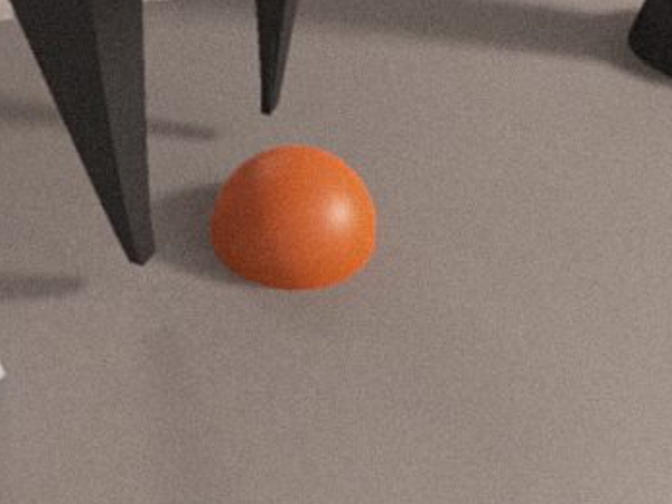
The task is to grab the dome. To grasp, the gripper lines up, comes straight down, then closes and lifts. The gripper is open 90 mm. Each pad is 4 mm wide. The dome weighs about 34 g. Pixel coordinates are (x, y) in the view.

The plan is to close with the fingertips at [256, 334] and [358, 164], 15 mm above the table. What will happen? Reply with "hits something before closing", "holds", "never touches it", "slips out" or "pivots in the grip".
slips out
